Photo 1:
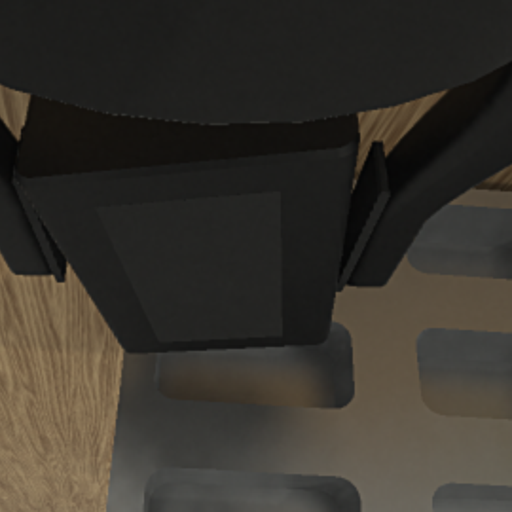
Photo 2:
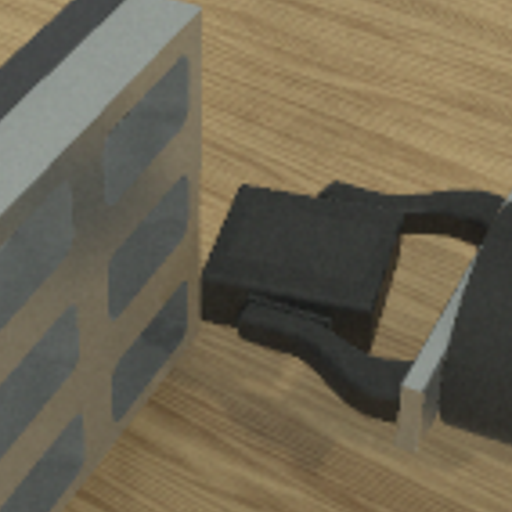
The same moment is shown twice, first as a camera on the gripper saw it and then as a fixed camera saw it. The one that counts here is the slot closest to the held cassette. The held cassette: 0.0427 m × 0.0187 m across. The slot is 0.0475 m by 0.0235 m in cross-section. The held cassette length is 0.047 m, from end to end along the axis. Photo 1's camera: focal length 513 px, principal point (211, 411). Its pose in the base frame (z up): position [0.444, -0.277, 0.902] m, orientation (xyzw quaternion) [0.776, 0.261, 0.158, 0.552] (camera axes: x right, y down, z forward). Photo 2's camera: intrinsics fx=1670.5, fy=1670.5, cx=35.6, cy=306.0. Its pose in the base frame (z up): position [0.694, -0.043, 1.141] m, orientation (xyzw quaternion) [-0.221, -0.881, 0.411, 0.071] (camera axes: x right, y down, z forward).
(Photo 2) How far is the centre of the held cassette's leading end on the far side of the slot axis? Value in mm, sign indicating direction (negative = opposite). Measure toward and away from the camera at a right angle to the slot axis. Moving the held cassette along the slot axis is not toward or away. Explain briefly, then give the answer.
Photo 2: leading end at (220, 250), slot at (149, 246)
Photo 1: leading end at (223, 311), slot at (255, 358)
Let g be the gap along the axis, d the offset away from photo 2's camera, and s the offset downward in photo 2
s ≈ -4.8 mm
In photo 2 it looks 19.2 mm out along the axis: 0.93 g + 0.37 d = 19.2
In photo 1 it looks -9.5 mm across the axis (right is positive): -0.89 d + 0.46 s = -9.5
Solving: g = 17.4 mm, d = 8.2 mm
So: 8.2
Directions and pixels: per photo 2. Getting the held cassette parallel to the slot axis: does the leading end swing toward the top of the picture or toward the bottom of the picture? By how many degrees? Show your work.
Leading end at (220, 250)
30 mm back along its center line: (326, 271)
If it were straight, that would be at (319, 282)
The difference has a component of 13.0 px toward the top of the picture
At about 3.66 px/mm, that's 13.0 / 3.66 = 3.6 mm
Its back end leans asin(3.6 / 30) = 7° that way, so its leading end points toward the bottom of the picture
So: Up, 7°
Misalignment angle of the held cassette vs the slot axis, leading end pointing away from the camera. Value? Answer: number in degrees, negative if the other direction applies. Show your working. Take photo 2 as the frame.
If it were straight, the held cassette would be seen about 70° from end-on
It's seen about 79° from end-on
Its back end leans 79 - 70 = 9° further from the camera, so its leading end points nearer to the camera
So: -9
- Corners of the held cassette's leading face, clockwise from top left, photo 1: (130, 283), (320, 270), (326, 343), (124, 352)
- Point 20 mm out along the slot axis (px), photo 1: (269, 316)
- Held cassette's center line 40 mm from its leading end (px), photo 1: (190, 155)
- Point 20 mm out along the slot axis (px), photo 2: (213, 267)
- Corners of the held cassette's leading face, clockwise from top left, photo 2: (240, 182), (238, 229), (199, 321), (200, 274)
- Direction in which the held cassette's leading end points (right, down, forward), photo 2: [-0.94, -0.19, 0.29]
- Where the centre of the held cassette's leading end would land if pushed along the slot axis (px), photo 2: (165, 233)
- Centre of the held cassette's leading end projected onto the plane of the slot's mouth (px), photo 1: (217, 349)
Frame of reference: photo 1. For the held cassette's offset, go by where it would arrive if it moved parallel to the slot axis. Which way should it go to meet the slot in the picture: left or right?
Right
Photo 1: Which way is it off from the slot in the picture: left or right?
Left
